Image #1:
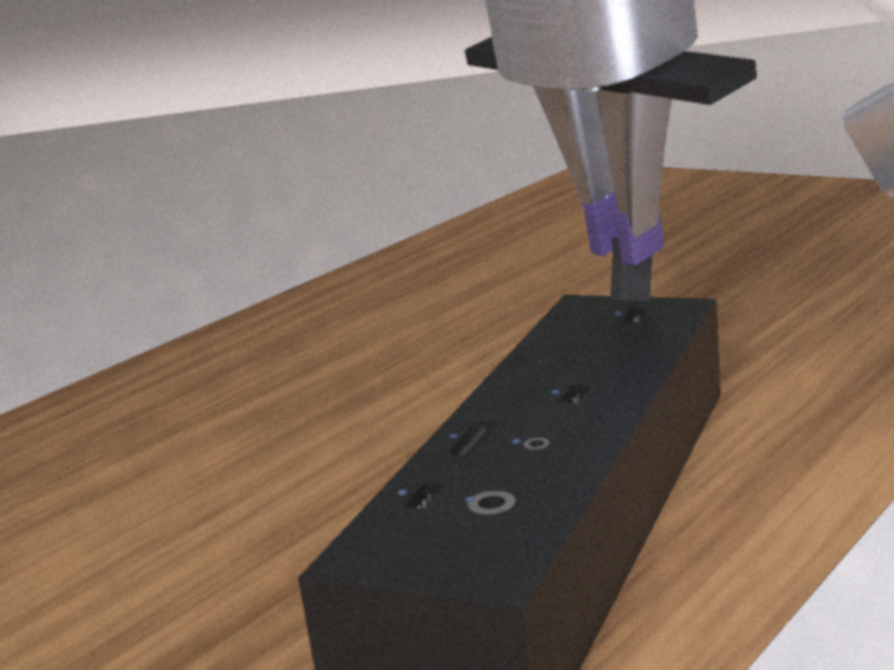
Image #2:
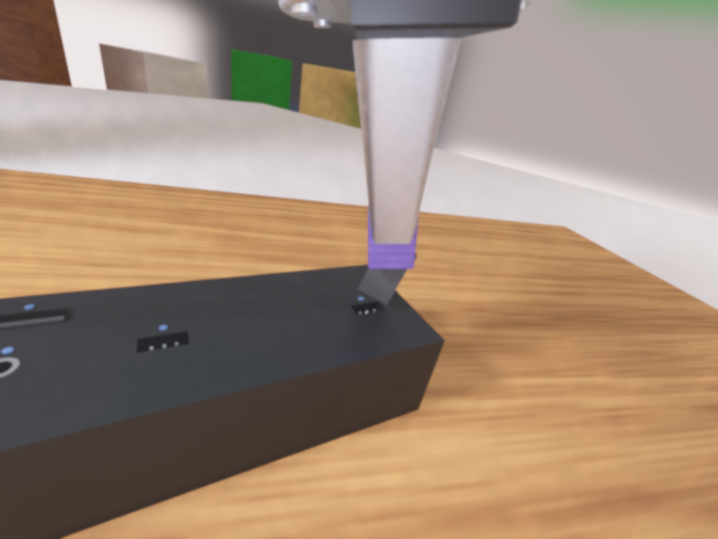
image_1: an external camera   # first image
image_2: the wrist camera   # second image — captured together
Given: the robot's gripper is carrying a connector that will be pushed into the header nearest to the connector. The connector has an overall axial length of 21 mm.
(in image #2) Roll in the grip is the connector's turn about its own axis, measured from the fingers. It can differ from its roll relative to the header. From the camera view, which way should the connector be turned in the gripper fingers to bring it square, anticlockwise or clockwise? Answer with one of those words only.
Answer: anticlockwise

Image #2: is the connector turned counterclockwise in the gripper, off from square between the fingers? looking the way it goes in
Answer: no

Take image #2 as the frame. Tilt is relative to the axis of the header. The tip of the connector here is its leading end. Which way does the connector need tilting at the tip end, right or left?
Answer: Right

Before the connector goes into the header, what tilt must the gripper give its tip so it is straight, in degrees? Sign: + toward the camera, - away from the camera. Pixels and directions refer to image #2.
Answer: -8°

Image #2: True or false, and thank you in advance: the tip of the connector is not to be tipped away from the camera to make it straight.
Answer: False

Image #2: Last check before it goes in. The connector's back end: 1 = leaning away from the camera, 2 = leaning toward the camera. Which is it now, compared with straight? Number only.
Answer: 1

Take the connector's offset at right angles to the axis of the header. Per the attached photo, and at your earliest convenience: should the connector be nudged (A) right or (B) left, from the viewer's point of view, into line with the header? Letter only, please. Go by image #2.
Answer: B

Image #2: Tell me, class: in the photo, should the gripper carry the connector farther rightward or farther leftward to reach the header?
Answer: It should carry it farther leftward.

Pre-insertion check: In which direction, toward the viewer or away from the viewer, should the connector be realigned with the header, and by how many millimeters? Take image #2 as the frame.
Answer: Toward the viewer, 3.0 mm

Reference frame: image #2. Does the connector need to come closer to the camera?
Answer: Yes.

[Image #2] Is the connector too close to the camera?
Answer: No.

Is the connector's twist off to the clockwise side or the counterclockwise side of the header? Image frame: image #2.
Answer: clockwise
